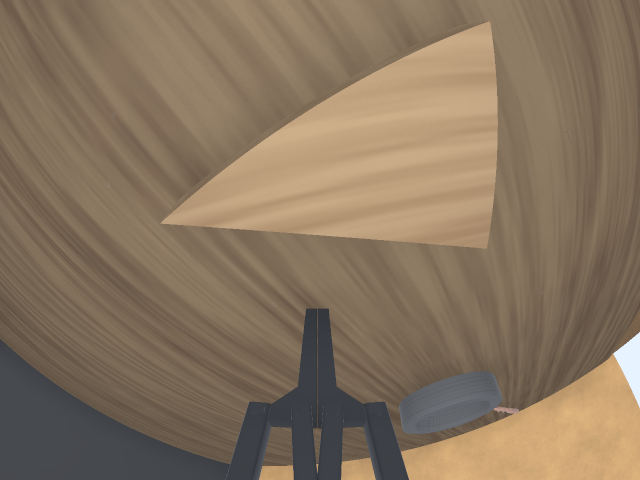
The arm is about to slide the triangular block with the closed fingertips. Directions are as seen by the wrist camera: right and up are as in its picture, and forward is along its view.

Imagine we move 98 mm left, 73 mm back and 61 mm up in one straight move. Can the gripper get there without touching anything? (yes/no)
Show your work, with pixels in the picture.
Path of the gripper's tip: (317, 314) to (21, 160)
Height above the table: 6 mm to 29 mm
Nothing is in the way.
Answer: yes
